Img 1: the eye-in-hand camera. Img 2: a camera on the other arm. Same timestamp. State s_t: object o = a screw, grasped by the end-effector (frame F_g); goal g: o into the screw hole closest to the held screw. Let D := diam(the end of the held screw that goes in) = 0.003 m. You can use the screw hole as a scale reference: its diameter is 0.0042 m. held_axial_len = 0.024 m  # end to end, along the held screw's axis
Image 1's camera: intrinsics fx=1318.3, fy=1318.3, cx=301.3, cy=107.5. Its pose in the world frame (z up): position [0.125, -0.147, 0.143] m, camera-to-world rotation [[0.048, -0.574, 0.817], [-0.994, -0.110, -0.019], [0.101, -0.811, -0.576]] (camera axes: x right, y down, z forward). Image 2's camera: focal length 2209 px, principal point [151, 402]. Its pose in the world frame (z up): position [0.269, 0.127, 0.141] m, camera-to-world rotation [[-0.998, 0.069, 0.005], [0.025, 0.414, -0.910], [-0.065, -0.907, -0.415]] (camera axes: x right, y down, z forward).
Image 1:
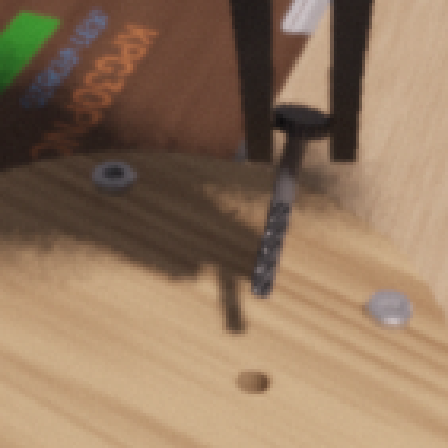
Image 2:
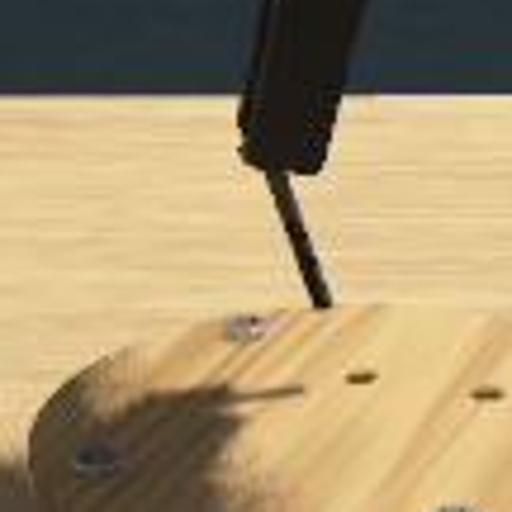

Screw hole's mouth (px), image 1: [252, 378]
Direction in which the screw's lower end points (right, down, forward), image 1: [-0.22, 0.93, 0.31]
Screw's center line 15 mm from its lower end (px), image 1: [286, 184]
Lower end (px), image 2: [324, 307]
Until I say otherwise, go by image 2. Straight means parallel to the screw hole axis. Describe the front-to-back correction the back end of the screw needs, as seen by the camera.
Leaning toward the camera
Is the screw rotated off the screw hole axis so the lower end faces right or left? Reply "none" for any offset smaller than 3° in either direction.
Right
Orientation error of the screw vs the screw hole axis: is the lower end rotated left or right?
Right
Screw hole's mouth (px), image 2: [359, 376]
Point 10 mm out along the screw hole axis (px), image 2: [357, 308]
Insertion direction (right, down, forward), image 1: [-0.10, 0.81, 0.58]
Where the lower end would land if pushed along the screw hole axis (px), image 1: [253, 352]
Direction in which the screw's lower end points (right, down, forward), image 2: [0.35, 0.89, 0.29]
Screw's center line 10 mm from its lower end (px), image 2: [299, 239]
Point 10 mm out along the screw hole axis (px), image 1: [259, 322]
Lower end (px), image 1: [260, 293]
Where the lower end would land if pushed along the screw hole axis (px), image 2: [326, 379]
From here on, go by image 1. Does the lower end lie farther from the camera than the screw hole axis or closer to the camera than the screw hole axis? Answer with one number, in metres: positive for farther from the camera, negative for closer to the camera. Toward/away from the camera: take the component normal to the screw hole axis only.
0.0045
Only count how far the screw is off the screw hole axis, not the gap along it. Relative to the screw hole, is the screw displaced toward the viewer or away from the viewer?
Away from the viewer
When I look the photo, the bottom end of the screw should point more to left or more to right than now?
right
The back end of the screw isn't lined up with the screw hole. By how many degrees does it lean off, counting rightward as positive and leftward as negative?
+6°
